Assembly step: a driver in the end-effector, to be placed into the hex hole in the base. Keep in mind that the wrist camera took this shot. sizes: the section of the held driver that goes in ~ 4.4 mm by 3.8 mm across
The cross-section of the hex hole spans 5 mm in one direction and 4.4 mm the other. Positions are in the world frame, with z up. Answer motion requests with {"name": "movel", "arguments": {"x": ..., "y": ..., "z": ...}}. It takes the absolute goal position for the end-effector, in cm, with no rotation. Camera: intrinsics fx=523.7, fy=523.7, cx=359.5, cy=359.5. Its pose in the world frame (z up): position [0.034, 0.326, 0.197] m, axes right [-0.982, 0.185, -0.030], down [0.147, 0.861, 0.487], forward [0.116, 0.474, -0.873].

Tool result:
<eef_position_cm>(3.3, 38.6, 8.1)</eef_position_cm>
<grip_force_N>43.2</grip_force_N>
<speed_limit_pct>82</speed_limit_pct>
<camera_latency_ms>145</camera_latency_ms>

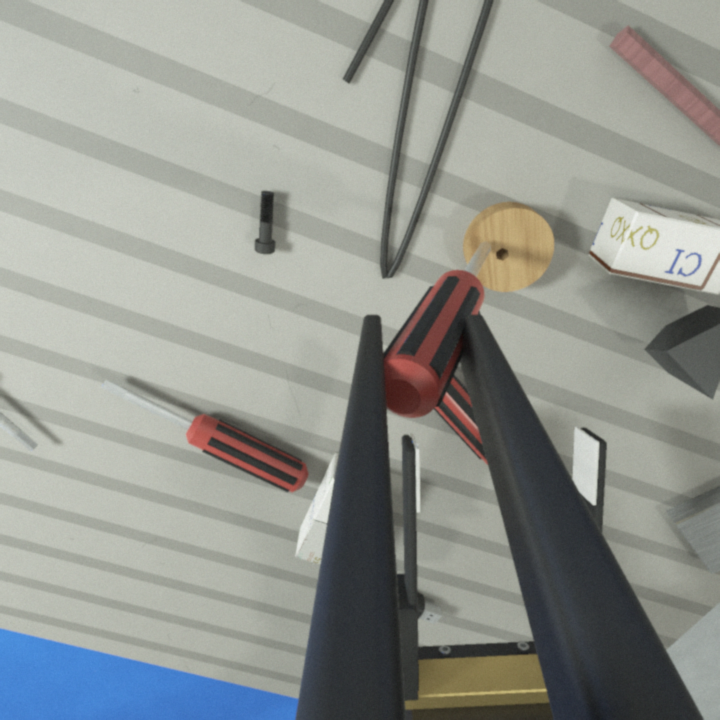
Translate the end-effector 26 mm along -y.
{"name": "movel", "arguments": {"x": 3.3, "y": 36.0, "z": 8.1}}
